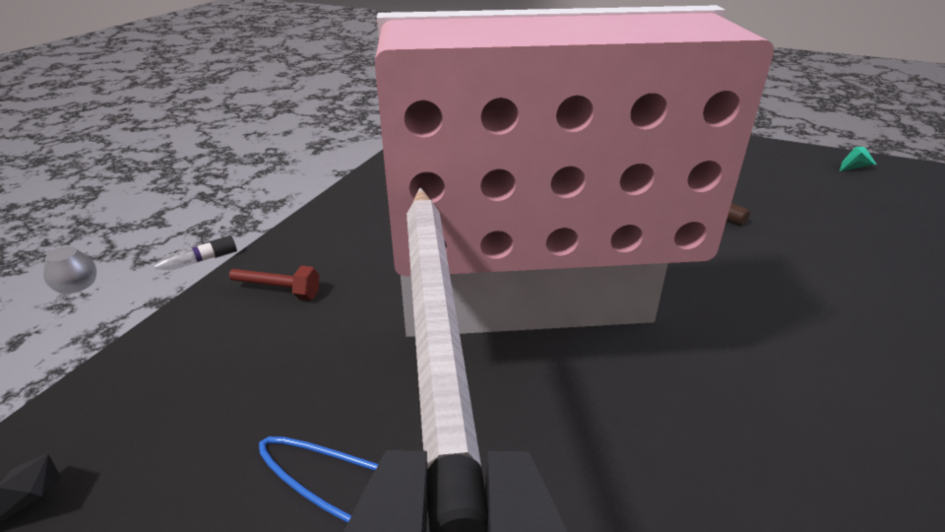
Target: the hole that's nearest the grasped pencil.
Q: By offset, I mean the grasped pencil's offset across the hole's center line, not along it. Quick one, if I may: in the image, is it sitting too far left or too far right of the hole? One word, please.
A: left
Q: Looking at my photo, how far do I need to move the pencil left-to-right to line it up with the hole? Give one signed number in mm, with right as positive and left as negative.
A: +2.2 mm
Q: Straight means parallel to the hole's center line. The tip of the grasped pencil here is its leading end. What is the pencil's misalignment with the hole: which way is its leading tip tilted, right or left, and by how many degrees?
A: Left, 3 degrees
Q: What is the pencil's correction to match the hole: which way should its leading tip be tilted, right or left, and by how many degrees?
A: Right, 3 degrees
